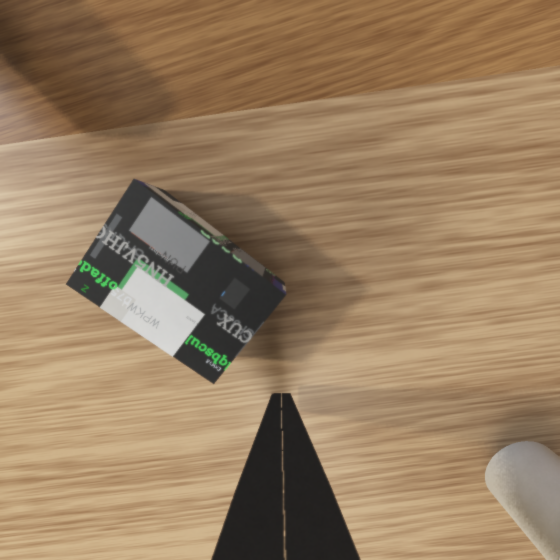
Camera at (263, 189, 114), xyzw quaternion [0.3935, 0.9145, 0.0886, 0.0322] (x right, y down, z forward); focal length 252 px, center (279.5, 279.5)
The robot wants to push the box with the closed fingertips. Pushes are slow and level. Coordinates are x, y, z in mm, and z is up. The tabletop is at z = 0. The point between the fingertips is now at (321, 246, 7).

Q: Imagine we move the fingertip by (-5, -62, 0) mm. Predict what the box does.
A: It slides, and turns clockwise by about 20° (seen from above).
